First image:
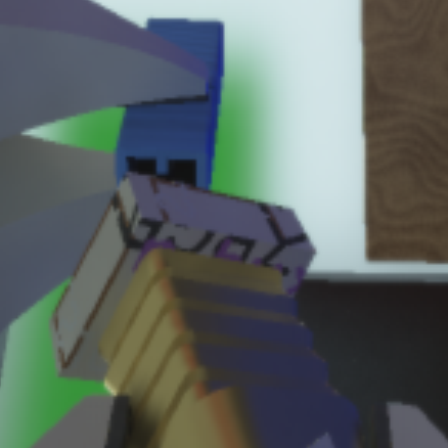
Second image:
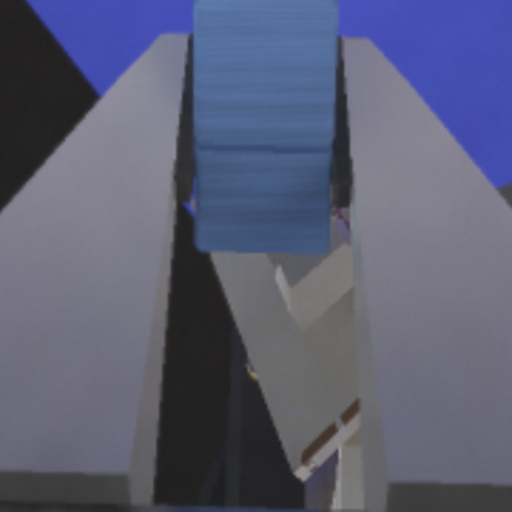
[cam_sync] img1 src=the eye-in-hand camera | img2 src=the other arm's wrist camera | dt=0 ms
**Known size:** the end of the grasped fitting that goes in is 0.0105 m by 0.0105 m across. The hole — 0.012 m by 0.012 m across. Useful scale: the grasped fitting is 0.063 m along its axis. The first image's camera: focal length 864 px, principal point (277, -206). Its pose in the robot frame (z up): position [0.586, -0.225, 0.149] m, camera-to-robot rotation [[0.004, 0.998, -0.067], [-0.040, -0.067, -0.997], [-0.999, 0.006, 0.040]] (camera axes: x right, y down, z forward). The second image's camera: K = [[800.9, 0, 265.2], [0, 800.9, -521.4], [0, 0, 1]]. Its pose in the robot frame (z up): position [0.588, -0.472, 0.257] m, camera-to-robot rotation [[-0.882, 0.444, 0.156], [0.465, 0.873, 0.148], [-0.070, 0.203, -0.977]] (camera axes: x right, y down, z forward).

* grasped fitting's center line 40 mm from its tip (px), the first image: (231, 419)
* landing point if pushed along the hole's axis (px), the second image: (301, 181)
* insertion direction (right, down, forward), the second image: [0.01, -0.98, -0.21]
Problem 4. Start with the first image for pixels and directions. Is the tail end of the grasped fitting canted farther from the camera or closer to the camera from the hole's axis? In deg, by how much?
closer, 14 deg
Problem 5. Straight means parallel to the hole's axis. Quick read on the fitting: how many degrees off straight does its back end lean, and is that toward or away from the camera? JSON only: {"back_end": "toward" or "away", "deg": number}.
{"back_end": "toward", "deg": 14}
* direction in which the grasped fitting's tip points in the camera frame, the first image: [-0.36, -0.25, 0.90]
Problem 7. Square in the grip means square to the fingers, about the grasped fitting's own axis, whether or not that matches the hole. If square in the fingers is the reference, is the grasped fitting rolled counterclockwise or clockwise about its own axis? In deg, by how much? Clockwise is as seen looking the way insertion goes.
clockwise, 27 deg
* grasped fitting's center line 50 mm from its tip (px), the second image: (341, 314)
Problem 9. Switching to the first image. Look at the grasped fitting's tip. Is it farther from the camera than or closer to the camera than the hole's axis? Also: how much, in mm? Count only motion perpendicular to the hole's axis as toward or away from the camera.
closer, 4.9 mm
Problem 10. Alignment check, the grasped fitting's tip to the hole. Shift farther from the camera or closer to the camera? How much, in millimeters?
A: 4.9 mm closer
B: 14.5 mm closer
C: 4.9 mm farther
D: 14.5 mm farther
C
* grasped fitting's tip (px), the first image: (154, 200)
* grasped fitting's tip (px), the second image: (300, 228)
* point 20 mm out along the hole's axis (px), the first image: (142, 291)
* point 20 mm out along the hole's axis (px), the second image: (261, 299)
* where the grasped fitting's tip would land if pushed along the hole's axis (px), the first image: (161, 162)
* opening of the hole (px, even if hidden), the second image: (263, 180)
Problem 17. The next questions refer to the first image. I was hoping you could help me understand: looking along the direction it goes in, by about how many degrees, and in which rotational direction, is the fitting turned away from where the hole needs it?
29° clockwise
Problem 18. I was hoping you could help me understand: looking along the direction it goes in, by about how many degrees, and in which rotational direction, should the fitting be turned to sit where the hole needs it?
29° counterclockwise
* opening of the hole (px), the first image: (161, 183)
